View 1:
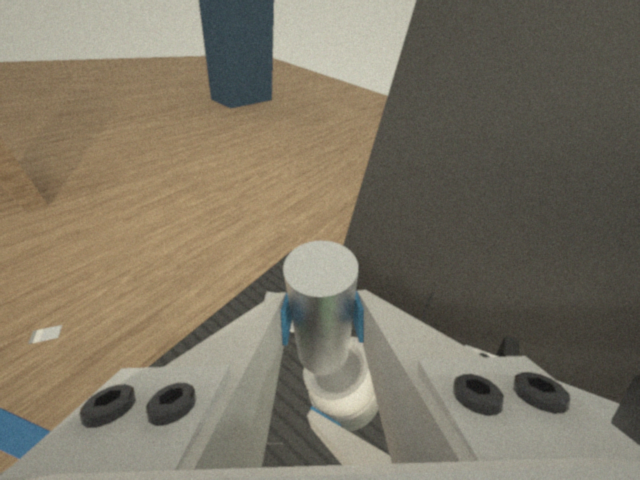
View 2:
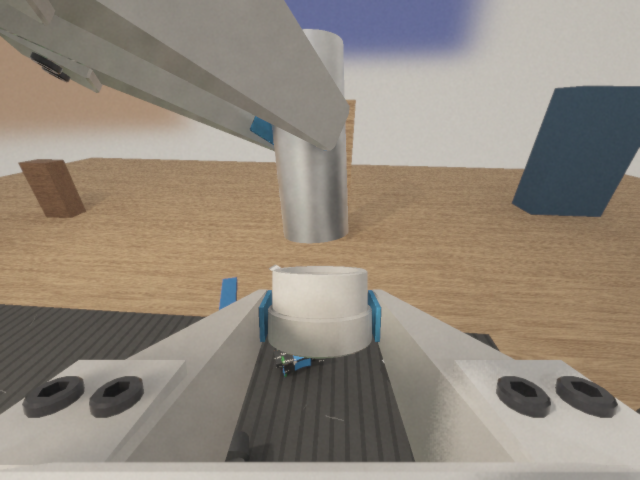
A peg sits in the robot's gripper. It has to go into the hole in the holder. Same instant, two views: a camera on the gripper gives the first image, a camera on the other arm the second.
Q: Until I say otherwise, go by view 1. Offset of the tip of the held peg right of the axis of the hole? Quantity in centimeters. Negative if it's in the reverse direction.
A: -0.23
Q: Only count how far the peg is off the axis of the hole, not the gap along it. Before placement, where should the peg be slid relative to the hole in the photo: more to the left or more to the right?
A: It should be slid more to the right.
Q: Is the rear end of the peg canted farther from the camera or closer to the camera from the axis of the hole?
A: closer
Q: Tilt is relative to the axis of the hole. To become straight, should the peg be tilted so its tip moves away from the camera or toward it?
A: It should be tilted so its tip moves toward the camera.
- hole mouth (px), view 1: (335, 365)
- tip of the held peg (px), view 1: (323, 348)
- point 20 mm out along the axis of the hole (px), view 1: (324, 338)
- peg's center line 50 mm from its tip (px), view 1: (321, 280)
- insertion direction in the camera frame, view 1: [0.28, 0.84, 0.46]
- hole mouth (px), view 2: (319, 269)
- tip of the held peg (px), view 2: (316, 232)
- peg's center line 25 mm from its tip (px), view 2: (311, 161)
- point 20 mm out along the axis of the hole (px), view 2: (319, 214)
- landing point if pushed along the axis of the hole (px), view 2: (316, 269)
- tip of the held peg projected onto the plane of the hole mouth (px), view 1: (330, 366)
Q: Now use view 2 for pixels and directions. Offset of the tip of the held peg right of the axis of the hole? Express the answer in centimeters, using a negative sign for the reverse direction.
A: -0.13
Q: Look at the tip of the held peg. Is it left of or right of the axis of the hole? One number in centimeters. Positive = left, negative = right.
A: +0.13
